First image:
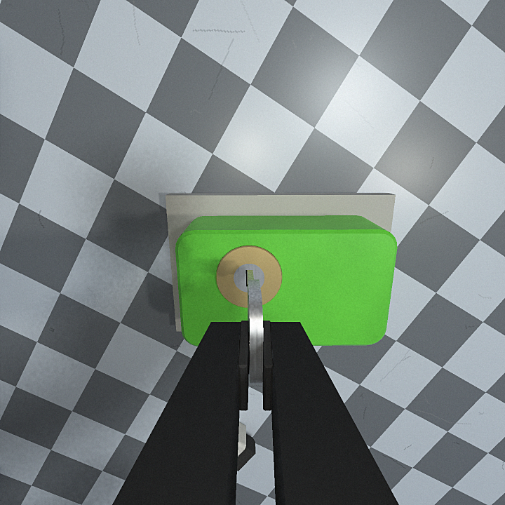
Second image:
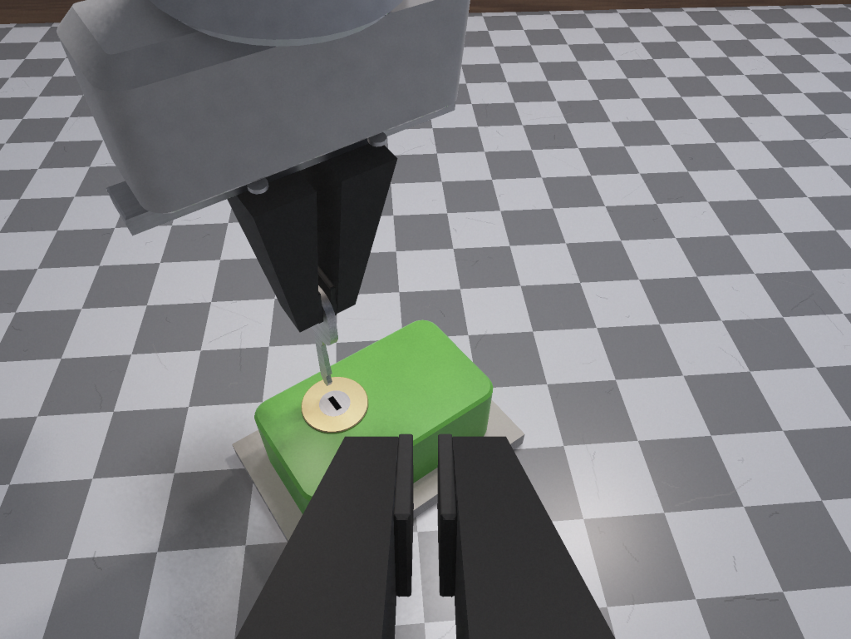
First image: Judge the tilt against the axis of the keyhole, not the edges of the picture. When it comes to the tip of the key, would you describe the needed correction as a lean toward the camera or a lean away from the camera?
Toward
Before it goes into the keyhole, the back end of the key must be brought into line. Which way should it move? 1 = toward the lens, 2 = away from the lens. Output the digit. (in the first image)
2
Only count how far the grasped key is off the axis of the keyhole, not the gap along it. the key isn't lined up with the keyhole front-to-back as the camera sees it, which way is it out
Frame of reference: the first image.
forward, toward the camera
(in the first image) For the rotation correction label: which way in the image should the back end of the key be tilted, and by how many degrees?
Left, 2°
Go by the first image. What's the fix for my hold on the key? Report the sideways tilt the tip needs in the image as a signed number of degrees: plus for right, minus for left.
2°
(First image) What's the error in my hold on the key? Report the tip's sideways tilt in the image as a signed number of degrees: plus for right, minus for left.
-2°
